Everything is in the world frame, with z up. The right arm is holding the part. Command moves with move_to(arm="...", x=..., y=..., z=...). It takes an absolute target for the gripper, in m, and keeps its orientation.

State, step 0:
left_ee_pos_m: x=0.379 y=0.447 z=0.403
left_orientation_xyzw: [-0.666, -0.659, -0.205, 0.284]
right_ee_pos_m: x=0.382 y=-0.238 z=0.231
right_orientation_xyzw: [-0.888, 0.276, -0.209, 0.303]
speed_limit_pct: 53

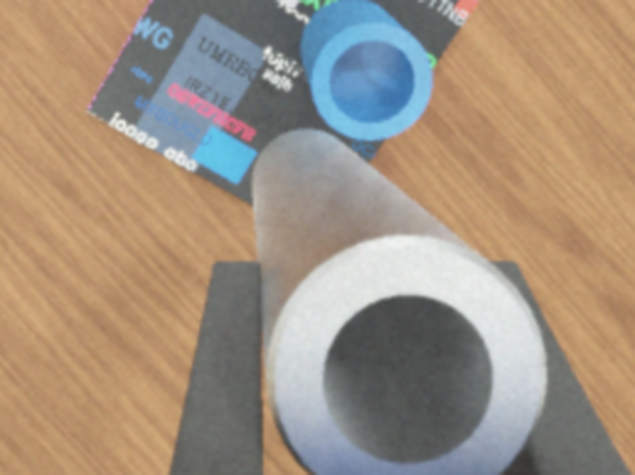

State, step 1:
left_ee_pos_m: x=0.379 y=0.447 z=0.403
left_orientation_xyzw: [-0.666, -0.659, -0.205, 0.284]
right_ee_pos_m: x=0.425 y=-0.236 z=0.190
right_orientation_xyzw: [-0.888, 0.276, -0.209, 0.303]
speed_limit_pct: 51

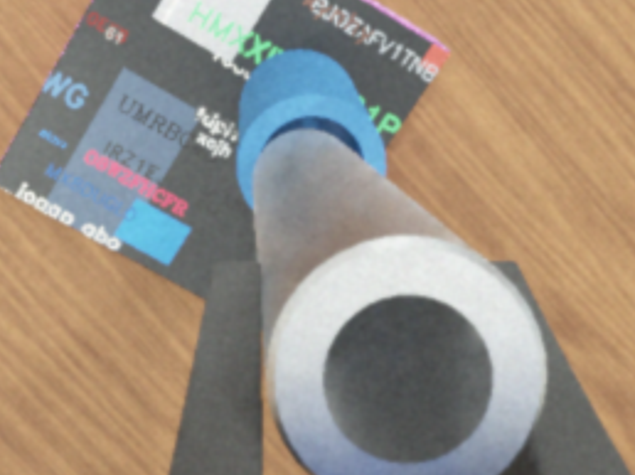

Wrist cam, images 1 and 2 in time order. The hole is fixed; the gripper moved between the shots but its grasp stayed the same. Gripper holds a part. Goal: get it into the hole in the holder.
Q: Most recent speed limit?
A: 51%
